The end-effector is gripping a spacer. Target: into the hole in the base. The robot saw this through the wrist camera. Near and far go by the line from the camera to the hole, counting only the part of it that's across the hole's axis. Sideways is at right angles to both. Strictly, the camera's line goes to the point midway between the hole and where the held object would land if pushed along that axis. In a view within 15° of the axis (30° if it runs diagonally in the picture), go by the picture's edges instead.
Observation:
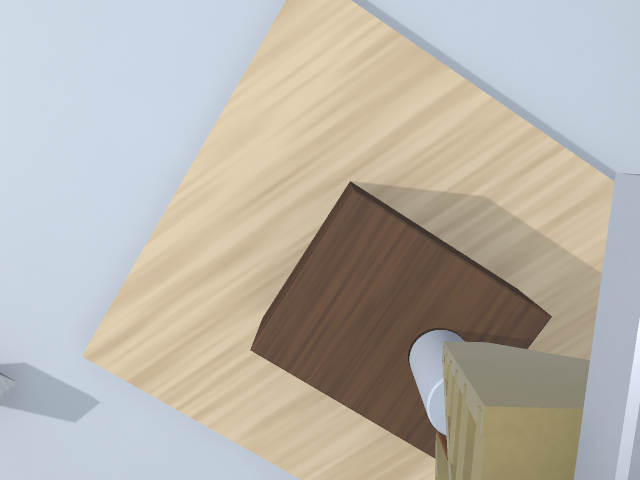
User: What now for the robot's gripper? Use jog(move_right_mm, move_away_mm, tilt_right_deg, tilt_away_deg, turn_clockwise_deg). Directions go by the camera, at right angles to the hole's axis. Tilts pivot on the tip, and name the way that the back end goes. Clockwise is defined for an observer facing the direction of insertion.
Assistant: jog(-0.1, 0.0, 0, 0, 0)
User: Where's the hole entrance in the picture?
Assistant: (438, 356)
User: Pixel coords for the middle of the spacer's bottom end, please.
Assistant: (439, 358)
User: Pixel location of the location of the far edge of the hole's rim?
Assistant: (450, 381)
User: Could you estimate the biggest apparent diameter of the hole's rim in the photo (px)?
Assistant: 61
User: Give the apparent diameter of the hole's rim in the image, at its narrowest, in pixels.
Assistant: 56
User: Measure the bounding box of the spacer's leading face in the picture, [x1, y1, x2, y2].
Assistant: [409, 330, 469, 386]
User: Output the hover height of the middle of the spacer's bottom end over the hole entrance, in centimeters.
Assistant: 0.13
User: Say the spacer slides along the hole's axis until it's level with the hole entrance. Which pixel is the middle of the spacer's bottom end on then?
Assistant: (438, 356)
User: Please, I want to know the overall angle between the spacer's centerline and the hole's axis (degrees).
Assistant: 1
